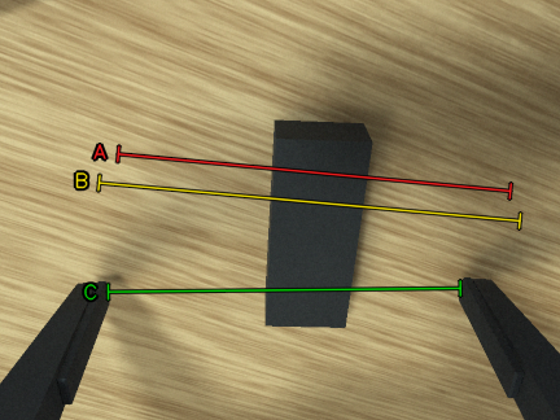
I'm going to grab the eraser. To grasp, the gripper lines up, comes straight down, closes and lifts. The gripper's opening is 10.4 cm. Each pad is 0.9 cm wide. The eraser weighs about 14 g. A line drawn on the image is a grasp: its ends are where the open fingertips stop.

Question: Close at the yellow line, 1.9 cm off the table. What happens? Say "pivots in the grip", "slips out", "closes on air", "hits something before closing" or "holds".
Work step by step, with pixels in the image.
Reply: Open fingertips: [99, 182] and [519, 220]
Way in: clear.
Between the pads: nothing. They close 0.6 cm short of it.
Answer: closes on air
